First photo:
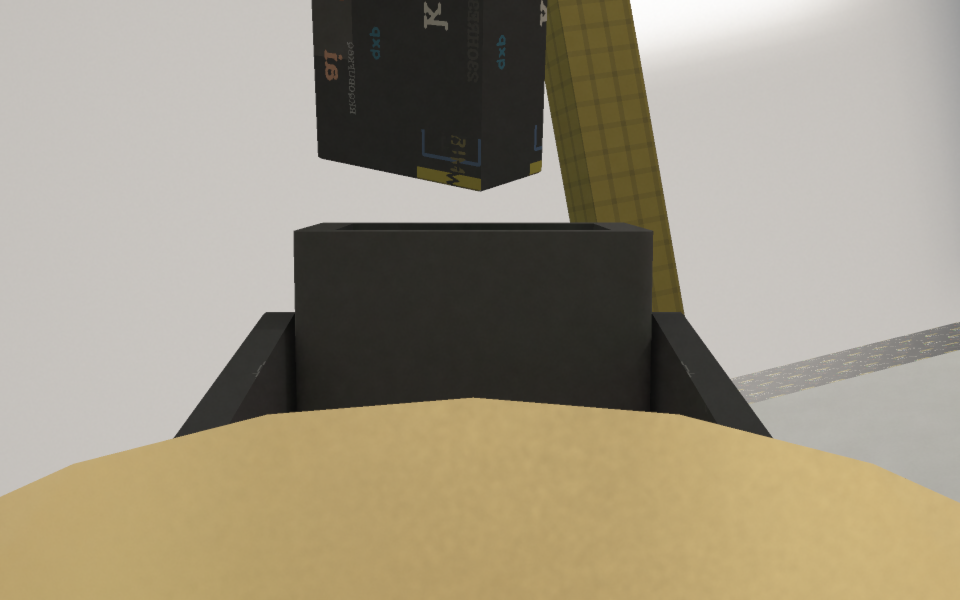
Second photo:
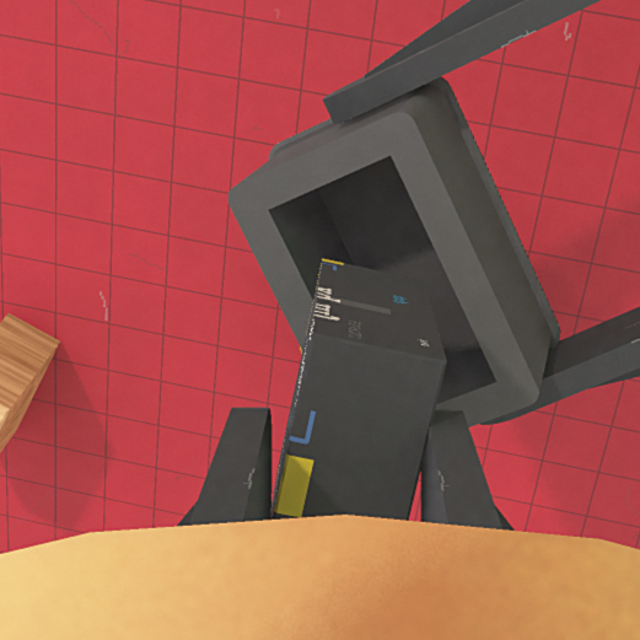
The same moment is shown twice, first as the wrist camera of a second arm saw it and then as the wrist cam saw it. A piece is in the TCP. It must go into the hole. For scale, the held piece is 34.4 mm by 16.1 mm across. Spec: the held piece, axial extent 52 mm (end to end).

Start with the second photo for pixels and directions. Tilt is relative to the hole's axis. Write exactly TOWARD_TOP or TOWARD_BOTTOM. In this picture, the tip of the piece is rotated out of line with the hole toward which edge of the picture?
TOWARD_BOTTOM

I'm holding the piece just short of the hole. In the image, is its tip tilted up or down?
Down

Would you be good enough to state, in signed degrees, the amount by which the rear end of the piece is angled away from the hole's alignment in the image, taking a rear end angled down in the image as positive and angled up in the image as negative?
-7°

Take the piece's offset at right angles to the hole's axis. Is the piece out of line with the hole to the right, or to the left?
left

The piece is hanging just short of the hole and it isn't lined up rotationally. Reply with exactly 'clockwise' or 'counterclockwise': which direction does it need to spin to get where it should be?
counterclockwise

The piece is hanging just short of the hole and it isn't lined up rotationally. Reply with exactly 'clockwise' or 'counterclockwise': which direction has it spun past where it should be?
clockwise

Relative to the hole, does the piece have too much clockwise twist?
Yes.

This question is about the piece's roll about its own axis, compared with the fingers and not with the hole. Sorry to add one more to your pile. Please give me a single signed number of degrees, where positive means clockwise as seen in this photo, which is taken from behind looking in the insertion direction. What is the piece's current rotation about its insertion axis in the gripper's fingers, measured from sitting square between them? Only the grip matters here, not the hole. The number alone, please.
11

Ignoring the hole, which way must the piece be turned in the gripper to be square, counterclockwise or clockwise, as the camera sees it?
It must be turned counterclockwise in the gripper.

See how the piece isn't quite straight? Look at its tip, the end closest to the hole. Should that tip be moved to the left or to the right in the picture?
Right

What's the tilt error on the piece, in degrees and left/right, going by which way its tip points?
12° left

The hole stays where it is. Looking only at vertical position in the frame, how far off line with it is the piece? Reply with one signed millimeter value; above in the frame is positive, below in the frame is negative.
-10 mm
